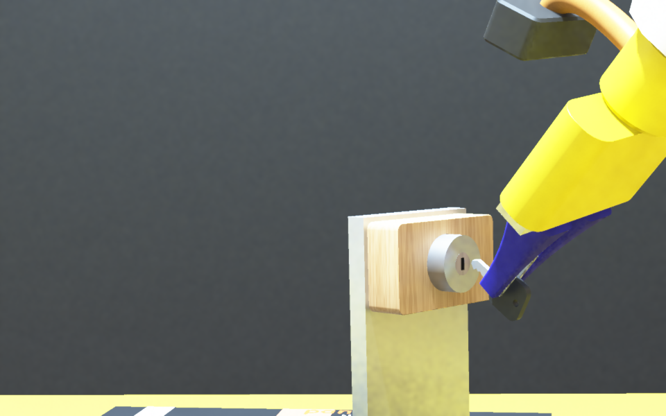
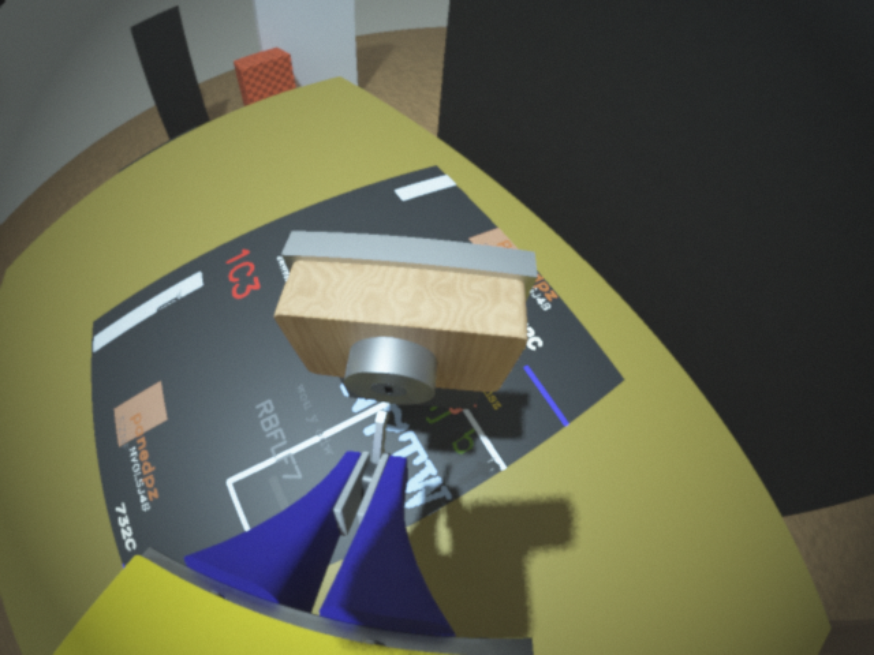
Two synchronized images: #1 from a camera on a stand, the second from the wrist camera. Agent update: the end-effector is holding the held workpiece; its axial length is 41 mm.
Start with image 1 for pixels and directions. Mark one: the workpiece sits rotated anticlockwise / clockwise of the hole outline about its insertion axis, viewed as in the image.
anticlockwise
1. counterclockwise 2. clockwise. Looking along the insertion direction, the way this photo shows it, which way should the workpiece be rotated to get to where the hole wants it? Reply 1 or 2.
2
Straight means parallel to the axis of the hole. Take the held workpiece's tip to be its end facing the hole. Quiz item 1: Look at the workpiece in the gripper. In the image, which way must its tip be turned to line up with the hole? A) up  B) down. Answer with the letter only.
B
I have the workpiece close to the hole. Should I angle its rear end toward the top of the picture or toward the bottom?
Top
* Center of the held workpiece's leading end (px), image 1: x=473, y=261
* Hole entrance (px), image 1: x=462, y=263
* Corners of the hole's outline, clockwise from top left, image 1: x=460, y=257, x=464, y=257, x=464, y=269, x=461, y=270
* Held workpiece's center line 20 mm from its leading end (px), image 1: x=497, y=283
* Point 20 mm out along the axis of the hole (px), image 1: x=491, y=266
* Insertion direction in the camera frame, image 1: [-0.71, -0.02, 0.71]
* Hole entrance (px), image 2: x=388, y=390
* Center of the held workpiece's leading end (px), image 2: x=383, y=410
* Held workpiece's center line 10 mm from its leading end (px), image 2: x=380, y=438
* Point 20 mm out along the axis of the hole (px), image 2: x=381, y=447
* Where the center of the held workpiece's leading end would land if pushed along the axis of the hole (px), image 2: x=386, y=387
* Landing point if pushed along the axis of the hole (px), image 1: x=461, y=260
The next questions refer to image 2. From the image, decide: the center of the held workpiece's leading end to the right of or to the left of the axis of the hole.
Left
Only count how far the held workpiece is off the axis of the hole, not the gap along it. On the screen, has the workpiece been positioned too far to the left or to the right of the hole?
It has been positioned too far to the left.
